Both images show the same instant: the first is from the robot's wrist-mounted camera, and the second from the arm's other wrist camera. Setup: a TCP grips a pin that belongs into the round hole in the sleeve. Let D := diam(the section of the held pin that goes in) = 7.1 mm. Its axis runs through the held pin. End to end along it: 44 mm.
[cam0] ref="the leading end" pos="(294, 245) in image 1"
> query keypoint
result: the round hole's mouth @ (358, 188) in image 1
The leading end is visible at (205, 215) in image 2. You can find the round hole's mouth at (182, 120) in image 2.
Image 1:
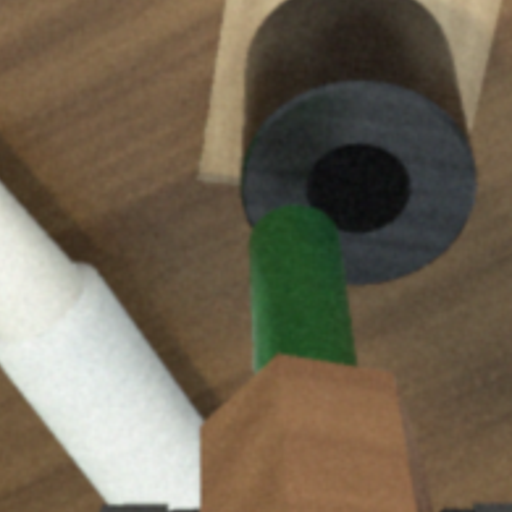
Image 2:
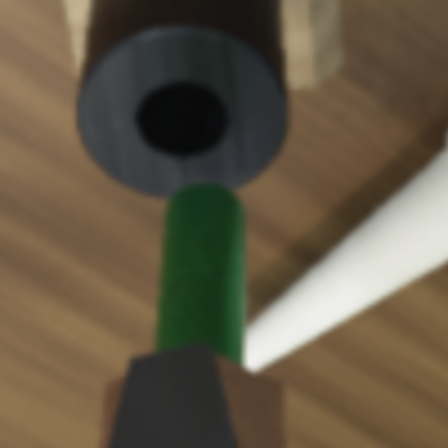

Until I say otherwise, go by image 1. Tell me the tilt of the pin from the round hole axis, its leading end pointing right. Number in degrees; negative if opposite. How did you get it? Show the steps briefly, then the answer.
Leading end at (294, 245)
30 mm back along its center line: (317, 497)
If it were straight, that would be at (298, 501)
The difference has a component of 19.8 px right
At about 16.25 px/mm, that's 19.8 / 16.25 = 1.2 mm
Its tail end leans asin(1.2 / 30) = 2° that way, so its leading end points left
Answer: -2

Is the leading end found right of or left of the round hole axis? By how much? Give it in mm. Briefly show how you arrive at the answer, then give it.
Leading end at (294, 245), round hole at (358, 188)
Gap along the axis ≈ 7.4 mm
Pushed straight in, it lands at (293, 196)
Its miss has a component of 64.9 px left
Scale that way ≈ 12.37 px/mm
Offset = 64.9 / 12.37 = 5.2 mm
Answer: Left, 5.2 mm
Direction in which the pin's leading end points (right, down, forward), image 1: [-0.01, -0.44, 0.90]
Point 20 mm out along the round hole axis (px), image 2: (178, 269)
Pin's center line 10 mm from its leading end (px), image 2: (202, 290)
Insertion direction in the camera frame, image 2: [0.04, -0.57, 0.82]
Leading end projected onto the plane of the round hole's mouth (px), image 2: (205, 163)
